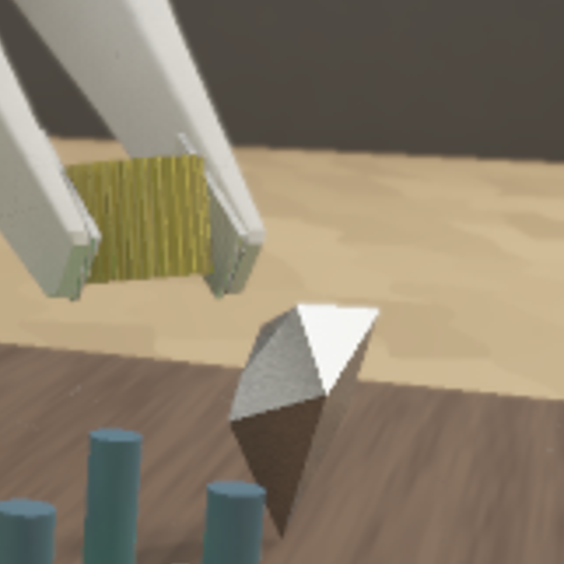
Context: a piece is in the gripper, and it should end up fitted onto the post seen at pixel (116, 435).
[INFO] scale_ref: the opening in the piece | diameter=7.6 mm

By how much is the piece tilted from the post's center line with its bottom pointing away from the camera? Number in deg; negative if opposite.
-9
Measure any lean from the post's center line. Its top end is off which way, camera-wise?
Away from the camera.
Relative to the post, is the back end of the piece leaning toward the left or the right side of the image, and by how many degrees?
Toward the left side, 8 degrees
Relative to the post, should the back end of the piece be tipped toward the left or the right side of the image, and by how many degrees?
Toward the right side, 8 degrees
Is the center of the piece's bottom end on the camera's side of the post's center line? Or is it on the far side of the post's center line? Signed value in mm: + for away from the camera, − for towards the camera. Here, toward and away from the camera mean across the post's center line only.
38.8
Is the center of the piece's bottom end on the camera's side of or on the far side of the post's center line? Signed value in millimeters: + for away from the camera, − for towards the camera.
38.8
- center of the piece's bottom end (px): (136, 280)
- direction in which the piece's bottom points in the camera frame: [0.09, 0.99, 0.06]
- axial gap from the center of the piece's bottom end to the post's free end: 13.2 mm
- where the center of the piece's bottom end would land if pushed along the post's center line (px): (131, 373)
